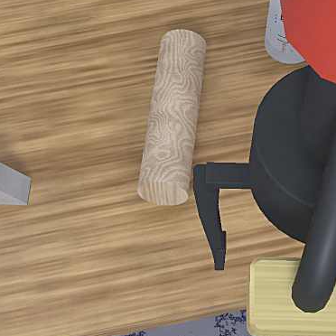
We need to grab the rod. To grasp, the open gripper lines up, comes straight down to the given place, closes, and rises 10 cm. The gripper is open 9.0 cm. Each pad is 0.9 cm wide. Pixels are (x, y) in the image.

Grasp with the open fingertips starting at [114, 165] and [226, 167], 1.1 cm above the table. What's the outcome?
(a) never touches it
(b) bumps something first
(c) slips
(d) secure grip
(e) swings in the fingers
d
